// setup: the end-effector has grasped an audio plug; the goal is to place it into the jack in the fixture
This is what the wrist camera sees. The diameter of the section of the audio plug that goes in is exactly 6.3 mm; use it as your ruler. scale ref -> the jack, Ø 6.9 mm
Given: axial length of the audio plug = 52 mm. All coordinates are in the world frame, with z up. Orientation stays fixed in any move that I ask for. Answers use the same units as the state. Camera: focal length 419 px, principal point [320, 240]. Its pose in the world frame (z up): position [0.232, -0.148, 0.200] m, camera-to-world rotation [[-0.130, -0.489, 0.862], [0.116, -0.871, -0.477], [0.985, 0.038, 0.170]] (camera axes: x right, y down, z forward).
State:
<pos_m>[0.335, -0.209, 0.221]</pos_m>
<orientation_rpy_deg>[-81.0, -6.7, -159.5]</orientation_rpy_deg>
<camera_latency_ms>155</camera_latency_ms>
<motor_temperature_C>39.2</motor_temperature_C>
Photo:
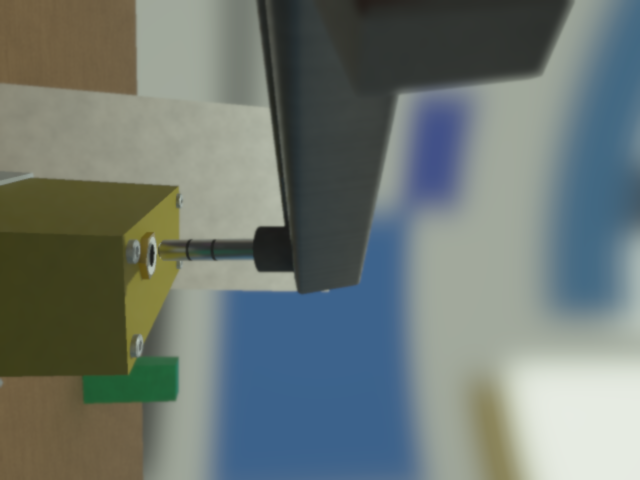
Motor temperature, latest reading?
39.2 C
